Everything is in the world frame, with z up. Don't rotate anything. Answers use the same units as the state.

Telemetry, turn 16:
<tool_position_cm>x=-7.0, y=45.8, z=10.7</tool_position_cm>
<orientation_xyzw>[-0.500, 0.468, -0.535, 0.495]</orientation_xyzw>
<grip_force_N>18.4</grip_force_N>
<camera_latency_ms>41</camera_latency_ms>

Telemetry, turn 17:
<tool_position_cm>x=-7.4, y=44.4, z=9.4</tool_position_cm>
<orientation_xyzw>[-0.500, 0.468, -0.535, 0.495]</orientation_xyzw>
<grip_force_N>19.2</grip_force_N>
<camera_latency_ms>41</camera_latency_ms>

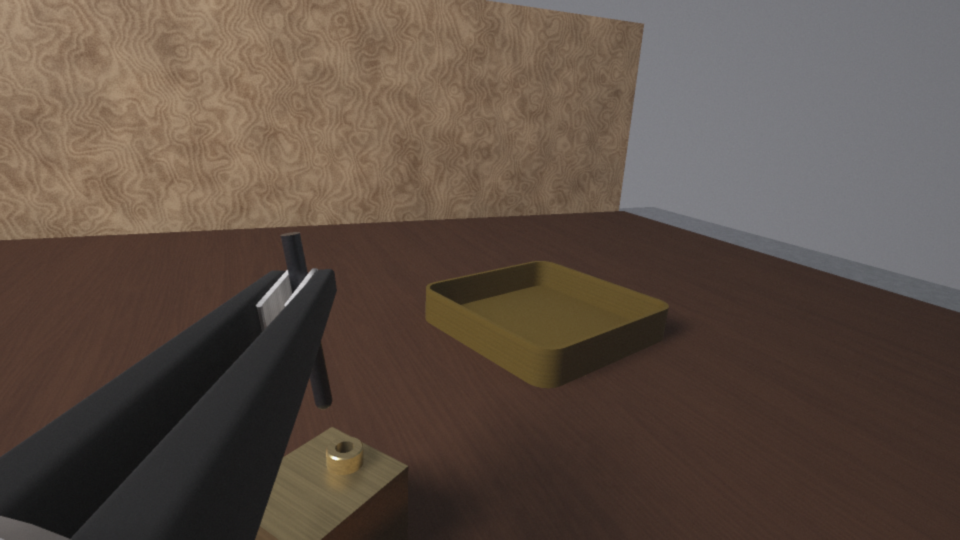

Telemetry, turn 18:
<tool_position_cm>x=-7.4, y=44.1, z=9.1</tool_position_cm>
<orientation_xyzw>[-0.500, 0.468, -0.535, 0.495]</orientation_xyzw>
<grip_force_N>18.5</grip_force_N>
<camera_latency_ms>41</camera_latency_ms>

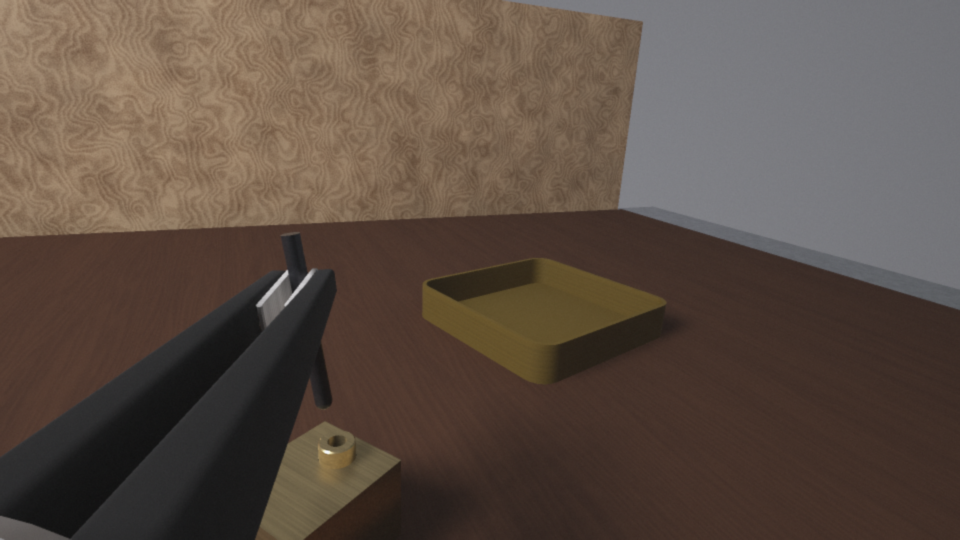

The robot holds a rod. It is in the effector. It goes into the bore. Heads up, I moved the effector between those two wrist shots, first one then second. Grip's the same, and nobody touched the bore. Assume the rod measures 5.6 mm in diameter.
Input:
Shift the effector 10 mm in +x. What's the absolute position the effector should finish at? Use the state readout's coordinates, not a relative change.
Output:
x=-6.4, y=44.1, z=9.1
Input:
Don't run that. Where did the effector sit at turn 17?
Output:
x=-7.4, y=44.4, z=9.4
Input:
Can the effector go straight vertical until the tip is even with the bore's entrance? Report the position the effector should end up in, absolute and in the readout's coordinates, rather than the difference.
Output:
x=-7.4, y=44.1, z=7.9
